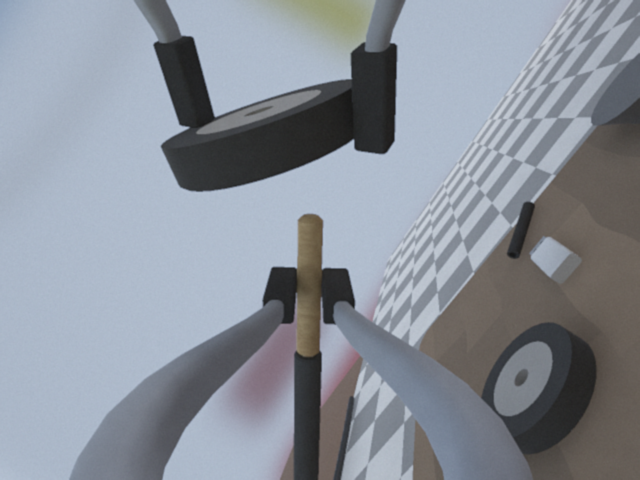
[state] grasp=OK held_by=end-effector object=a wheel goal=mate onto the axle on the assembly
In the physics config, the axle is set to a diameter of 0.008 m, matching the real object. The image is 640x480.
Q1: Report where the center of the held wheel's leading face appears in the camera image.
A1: (272, 151)
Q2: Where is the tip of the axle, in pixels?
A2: (310, 215)
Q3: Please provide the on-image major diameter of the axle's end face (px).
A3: 16 px
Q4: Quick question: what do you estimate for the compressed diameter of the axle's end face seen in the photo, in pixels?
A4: 4 px
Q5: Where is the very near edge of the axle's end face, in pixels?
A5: (310, 217)
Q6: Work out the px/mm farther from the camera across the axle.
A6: 0.8
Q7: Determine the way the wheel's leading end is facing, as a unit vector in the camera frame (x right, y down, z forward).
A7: [0.28, 0.86, 0.42]
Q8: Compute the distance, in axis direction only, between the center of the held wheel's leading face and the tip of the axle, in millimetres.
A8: 19.1 mm
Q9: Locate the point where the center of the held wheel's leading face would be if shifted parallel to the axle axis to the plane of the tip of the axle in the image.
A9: (273, 213)
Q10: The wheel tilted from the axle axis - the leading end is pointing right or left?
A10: right
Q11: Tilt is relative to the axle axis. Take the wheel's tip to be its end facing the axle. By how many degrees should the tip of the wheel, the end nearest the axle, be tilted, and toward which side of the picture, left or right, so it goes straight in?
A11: 18° to the left
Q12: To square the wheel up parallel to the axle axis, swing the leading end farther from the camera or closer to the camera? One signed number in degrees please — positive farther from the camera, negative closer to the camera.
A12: -7
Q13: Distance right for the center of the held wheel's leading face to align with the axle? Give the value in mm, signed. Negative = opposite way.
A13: +11.4
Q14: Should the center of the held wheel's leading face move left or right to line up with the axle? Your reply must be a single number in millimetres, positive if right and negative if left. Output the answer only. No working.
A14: +11.4
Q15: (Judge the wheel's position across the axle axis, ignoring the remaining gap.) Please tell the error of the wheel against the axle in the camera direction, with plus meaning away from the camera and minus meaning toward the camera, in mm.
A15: +1.9 mm
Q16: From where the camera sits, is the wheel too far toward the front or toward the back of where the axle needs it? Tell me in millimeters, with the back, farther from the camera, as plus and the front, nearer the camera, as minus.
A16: +1.9 mm
